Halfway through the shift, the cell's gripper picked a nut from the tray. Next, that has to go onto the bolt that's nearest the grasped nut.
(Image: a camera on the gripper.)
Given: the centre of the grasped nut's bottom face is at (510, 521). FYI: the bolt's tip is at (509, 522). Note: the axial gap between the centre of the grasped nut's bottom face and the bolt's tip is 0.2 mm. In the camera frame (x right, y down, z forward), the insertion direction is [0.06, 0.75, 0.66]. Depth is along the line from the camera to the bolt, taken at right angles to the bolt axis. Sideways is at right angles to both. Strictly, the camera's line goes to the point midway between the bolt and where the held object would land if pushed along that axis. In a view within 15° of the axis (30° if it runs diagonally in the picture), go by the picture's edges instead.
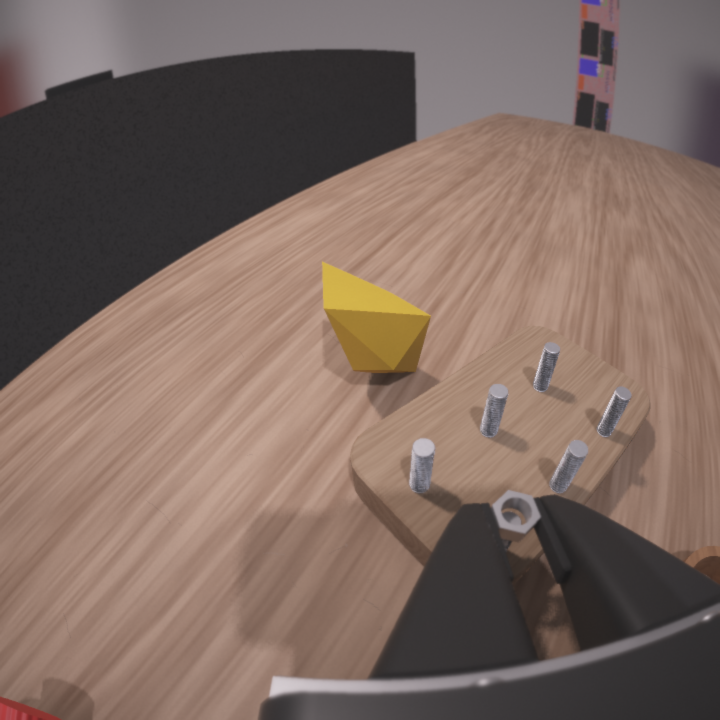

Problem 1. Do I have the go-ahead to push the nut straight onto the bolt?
Yes. It's lined up and straight, so guide it straight on.
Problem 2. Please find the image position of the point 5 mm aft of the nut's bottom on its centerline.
(516, 511)
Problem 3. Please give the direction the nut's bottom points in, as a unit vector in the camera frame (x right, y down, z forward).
[0.05, 0.76, 0.65]
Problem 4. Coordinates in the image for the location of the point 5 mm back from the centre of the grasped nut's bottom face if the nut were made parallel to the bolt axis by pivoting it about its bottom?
(516, 511)
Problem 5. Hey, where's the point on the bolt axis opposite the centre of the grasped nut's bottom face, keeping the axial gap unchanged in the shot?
(509, 521)
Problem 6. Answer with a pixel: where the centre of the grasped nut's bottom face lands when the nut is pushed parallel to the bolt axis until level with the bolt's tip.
(510, 522)
